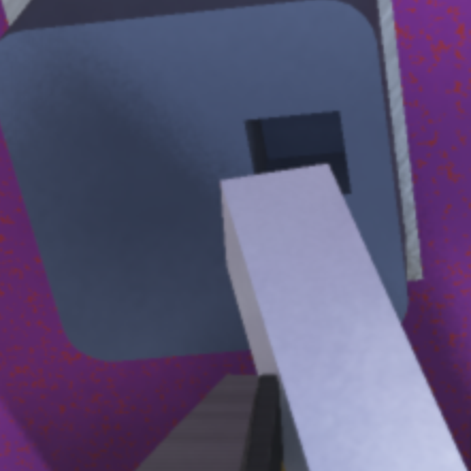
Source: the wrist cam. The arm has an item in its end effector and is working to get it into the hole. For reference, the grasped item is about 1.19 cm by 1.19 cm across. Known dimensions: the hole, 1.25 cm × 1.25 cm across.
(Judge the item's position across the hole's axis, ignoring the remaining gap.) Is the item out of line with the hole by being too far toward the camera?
Yes
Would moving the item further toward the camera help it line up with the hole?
No
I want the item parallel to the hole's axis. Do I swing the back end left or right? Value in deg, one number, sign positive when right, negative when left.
-18
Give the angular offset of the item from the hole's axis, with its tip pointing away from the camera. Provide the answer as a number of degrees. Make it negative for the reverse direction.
-4
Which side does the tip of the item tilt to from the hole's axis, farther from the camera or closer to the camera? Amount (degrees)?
4° closer
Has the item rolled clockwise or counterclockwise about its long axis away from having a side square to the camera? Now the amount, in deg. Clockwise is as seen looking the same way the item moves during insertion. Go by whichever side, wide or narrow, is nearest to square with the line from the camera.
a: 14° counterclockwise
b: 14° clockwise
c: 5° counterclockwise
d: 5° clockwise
b
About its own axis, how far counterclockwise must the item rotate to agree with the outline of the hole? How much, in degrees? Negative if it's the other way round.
7
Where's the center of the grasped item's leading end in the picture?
(276, 215)
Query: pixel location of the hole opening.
(298, 157)
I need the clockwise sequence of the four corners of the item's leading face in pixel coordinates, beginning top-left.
(220, 180), (328, 163), (328, 247), (226, 265)
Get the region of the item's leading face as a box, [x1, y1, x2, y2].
[220, 163, 328, 265]
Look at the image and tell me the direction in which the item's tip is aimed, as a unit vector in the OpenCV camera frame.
[-0.28, -0.55, 0.79]
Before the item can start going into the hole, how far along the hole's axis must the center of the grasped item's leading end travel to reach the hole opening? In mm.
22.7 mm
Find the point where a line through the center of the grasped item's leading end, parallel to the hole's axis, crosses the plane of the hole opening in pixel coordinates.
(291, 122)
